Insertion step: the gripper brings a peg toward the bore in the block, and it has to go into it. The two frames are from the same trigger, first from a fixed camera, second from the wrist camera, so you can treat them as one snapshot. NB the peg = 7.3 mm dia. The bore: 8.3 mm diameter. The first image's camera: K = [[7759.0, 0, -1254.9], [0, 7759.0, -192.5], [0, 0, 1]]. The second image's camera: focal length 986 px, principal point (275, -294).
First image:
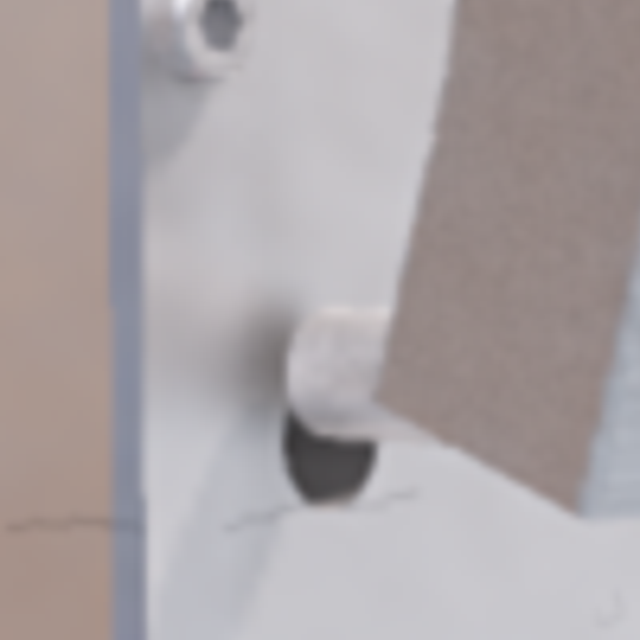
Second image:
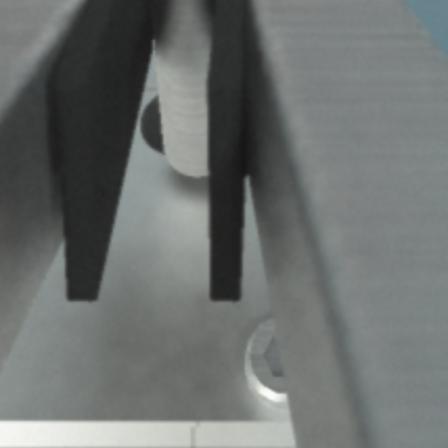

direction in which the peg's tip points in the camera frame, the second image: [0.00, 0.84, 0.54]
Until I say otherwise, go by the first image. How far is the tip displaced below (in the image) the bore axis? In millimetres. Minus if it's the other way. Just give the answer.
-3.8
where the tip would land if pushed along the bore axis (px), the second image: (200, 156)
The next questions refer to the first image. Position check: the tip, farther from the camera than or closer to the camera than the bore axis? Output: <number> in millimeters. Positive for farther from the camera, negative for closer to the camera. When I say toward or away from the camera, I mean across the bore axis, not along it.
-3.1
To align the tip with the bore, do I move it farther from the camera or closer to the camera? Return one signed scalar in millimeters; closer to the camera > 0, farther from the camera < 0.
-3.1
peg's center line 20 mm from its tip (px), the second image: (190, 12)
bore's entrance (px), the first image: (331, 439)
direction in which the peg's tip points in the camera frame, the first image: [-0.61, 0.00, 0.79]
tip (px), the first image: (329, 371)
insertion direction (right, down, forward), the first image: [-0.61, 0.00, 0.79]
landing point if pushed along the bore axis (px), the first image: (299, 369)
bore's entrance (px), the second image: (178, 121)
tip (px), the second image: (199, 143)
